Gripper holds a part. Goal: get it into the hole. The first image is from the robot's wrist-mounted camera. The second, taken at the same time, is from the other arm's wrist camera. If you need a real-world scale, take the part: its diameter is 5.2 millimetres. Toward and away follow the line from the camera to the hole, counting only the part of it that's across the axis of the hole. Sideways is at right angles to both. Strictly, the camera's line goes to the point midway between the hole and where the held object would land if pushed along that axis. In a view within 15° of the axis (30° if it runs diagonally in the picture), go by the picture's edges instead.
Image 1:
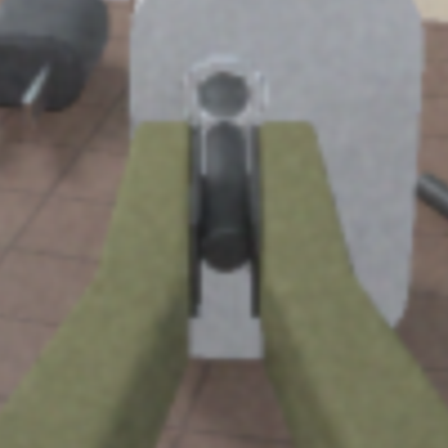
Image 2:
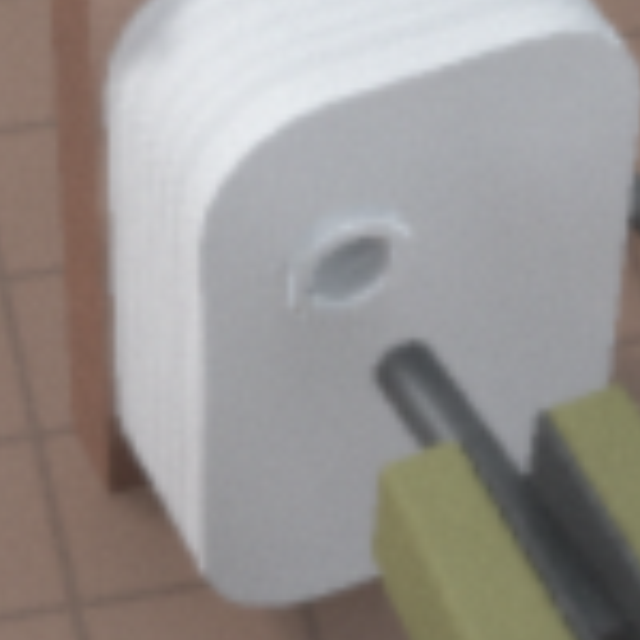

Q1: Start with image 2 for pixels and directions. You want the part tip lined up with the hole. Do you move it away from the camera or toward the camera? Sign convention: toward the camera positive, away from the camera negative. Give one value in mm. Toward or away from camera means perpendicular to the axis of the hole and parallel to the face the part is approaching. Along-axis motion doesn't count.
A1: 1.8
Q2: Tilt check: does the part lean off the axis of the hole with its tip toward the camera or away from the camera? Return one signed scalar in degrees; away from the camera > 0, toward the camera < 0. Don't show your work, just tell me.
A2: 5
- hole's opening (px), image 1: (224, 97)
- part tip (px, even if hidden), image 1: (224, 139)
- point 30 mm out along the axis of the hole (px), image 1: (224, 210)
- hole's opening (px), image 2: (352, 273)
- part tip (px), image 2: (401, 363)
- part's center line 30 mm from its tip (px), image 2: (589, 624)
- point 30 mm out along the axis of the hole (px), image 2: (531, 549)
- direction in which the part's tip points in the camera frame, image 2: [-0.36, -0.59, 0.73]
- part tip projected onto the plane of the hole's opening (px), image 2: (353, 289)
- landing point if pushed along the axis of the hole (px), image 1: (224, 110)
